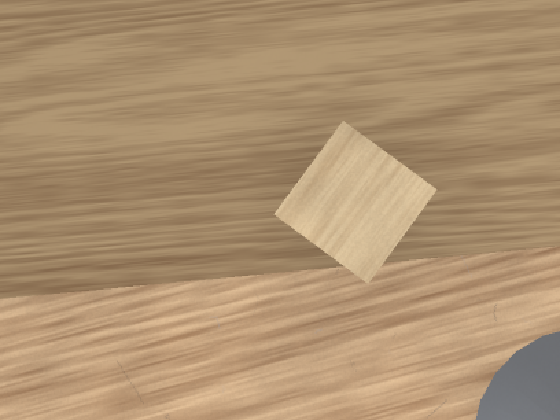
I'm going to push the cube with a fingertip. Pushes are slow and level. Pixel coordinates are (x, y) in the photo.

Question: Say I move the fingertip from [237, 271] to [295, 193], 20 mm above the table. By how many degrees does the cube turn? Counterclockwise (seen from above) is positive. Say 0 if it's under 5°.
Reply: -36

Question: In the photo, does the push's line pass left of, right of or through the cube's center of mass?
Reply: Left of it

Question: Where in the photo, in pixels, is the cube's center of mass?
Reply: [354, 203]

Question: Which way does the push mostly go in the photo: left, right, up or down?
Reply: up
